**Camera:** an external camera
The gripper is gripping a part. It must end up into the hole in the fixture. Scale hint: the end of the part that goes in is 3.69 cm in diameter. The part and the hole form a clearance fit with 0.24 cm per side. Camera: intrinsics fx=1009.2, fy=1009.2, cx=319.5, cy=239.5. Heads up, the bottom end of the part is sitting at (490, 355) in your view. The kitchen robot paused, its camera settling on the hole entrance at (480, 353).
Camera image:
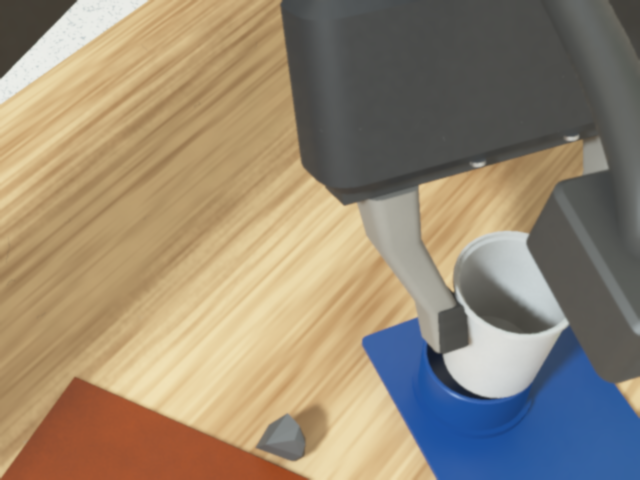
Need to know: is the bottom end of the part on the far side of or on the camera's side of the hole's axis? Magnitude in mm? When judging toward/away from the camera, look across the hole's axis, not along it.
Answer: camera's side, 1 mm

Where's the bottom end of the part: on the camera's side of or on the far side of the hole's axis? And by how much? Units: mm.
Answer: camera's side, 1 mm

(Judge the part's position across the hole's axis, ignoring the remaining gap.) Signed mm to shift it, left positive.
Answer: 4 mm

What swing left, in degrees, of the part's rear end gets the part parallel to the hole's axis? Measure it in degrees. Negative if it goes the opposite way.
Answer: +3

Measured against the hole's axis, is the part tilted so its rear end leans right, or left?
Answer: right

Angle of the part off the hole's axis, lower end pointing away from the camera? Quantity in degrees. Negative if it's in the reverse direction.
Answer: +1
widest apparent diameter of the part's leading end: 97 px
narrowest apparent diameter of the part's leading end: 79 px
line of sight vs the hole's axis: 34°
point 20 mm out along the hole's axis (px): (487, 323)
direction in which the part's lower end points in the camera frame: [-0.06, 0.61, 0.79]
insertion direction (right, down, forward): [-0.01, 0.63, 0.77]
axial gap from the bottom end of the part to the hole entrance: 1 mm
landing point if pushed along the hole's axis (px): (490, 357)
